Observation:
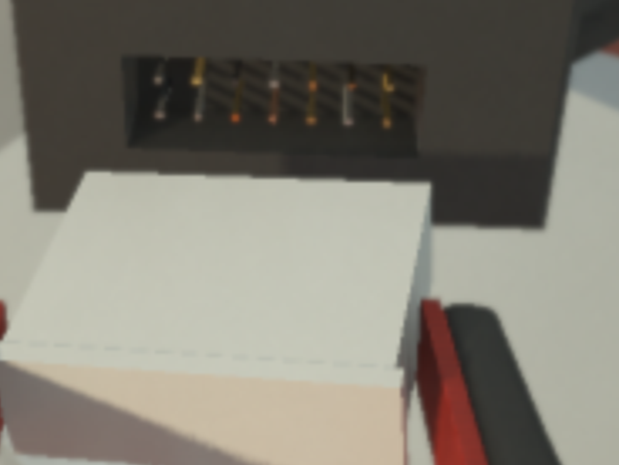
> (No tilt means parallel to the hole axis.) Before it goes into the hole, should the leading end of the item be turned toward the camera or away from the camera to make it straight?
away
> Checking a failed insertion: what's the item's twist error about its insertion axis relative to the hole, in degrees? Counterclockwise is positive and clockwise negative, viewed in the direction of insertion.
6.0°
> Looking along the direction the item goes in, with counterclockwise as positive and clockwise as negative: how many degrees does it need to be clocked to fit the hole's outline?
-6.0°
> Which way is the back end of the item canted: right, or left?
It's canted left.
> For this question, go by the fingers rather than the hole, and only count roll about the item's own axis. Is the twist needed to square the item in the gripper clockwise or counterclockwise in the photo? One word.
clockwise
